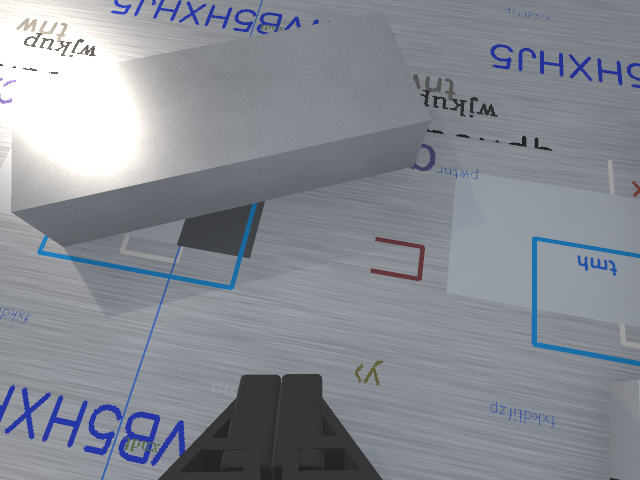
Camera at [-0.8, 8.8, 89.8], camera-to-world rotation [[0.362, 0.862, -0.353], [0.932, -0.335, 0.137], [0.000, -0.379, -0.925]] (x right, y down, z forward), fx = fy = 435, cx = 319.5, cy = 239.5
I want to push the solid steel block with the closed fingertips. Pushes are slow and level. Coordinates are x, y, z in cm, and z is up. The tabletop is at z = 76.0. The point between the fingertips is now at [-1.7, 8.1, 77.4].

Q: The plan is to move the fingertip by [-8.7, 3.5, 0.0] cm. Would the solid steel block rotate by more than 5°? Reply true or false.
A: true
